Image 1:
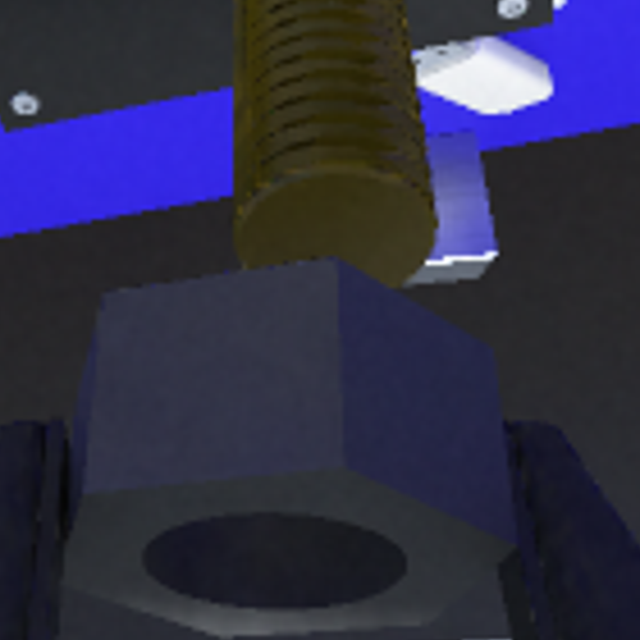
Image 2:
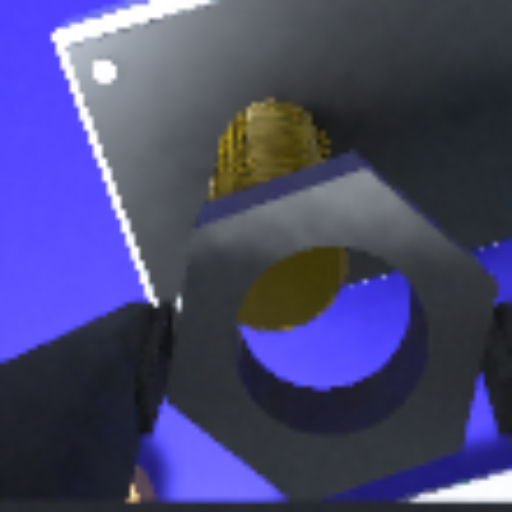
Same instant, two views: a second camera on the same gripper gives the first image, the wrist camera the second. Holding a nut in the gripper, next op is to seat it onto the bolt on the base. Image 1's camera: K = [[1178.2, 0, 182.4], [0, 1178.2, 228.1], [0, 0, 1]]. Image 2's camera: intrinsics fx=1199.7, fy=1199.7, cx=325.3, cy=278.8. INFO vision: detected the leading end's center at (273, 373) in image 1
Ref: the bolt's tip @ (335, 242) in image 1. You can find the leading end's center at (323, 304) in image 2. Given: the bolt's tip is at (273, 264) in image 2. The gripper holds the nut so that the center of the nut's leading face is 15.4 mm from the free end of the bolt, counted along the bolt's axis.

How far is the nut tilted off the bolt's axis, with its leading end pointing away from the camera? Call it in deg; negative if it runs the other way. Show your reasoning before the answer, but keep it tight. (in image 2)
Leading end at (323, 304)
10 mm back along its center line: (328, 325)
If it were straight, that would be at (327, 336)
The difference has a component of 10.4 px nearer to the camera
At about 8.46 px/mm, that's 10.4 / 8.46 = 1.2 mm
Its back end leans asin(1.2 / 10) = 7° that way, so its leading end points further from the camera
So: 7
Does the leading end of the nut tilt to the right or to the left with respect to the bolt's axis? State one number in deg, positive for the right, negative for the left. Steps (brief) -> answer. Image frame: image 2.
Leading end at (323, 304)
10 mm back along its center line: (328, 325)
If it were straight, that would be at (327, 336)
The difference has a component of 1.2 px to the right
At about 9.1 px/mm, that's 1.2 / 9.1 = 0.1 mm
Its back end leans asin(0.1 / 10) = 1° that way, so its leading end points to the left
So: -1
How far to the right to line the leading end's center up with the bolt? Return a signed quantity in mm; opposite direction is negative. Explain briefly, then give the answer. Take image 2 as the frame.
Leading end at (323, 304), bolt at (273, 264)
Gap along the axis ≈ 15.4 mm
Pushed straight on, it lands at (319, 263)
Its miss has a component of 46.5 px to the right
Scale that way ≈ 7.7 px/mm
Offset = 46.5 / 7.7 = 6.0 mm
So: -6.0
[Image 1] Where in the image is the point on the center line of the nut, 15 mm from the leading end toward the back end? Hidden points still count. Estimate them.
(273, 541)
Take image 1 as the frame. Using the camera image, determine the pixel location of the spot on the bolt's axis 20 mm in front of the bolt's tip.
(347, 419)
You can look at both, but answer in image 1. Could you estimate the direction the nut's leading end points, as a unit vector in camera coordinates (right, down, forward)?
[0.05, -0.80, 0.59]
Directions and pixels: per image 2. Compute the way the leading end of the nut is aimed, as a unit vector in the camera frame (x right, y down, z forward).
[-0.05, -0.21, 0.98]
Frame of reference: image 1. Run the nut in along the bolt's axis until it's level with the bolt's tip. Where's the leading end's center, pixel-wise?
(271, 242)
